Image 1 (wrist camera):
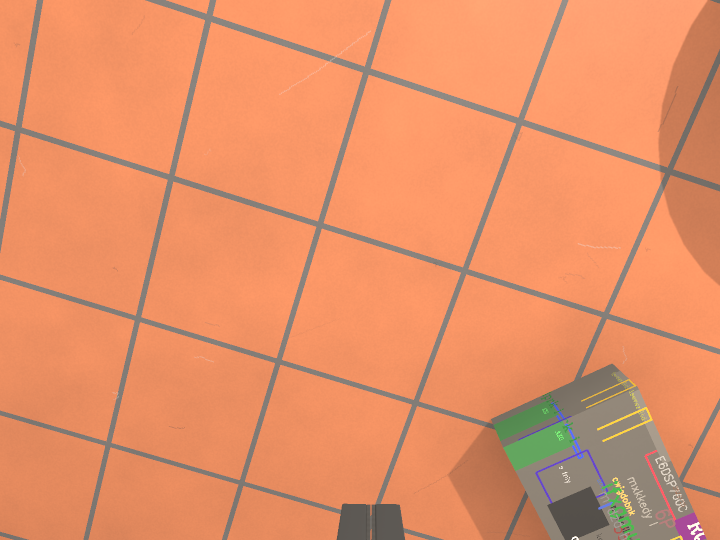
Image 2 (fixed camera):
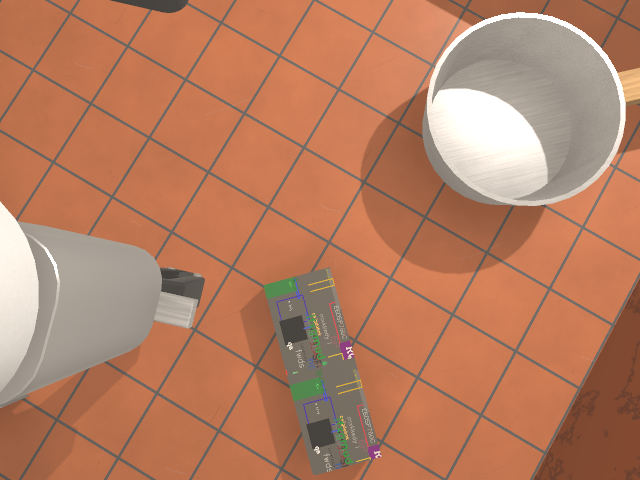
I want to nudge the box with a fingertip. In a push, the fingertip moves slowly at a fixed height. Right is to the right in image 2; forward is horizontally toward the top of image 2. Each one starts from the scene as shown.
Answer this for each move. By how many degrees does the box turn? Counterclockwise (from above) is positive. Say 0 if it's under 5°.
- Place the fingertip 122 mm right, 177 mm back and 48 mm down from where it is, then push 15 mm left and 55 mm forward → 0
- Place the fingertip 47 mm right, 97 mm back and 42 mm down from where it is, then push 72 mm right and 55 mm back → 17
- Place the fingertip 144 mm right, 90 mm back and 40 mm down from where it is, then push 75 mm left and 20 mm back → -45
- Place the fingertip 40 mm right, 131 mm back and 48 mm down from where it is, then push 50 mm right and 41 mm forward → 19
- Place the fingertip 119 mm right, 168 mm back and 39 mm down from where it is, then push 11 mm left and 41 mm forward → 0
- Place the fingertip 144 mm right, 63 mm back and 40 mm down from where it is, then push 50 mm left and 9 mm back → -20
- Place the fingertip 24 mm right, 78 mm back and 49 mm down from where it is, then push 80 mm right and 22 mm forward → -28
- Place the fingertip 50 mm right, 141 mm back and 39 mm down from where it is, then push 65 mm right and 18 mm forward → 25
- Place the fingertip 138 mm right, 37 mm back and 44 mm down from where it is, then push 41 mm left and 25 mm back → 0
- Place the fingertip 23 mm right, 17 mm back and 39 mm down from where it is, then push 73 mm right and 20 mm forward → -33
